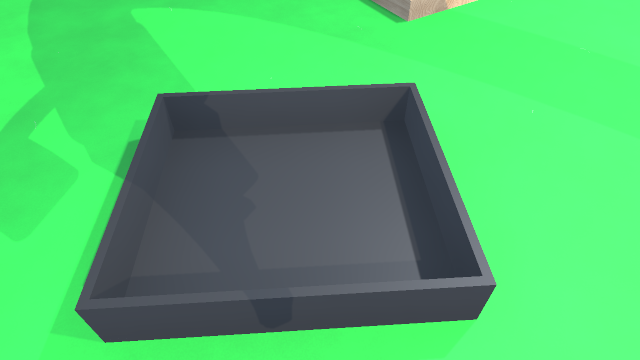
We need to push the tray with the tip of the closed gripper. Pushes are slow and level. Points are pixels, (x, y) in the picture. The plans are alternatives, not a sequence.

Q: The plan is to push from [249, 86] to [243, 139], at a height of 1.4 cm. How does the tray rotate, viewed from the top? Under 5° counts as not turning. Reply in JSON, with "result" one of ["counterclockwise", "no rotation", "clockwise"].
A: {"result": "counterclockwise"}

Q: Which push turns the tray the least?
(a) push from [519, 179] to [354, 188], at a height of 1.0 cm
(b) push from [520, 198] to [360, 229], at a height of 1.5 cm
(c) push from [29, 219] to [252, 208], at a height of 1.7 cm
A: (a)

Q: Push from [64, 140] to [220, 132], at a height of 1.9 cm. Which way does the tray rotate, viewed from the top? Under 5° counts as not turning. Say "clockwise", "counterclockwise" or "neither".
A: clockwise

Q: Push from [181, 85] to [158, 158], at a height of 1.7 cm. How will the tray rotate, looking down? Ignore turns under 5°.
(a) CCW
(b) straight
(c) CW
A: a

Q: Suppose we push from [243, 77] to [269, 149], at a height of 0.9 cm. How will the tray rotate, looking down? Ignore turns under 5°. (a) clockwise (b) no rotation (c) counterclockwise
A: b

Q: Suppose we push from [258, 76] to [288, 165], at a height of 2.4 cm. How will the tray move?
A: It slides along with almost no turn.

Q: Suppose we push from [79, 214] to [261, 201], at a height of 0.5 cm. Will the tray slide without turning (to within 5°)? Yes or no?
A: Yes

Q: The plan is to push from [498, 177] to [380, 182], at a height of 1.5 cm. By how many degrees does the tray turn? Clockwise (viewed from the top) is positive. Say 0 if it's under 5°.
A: 0
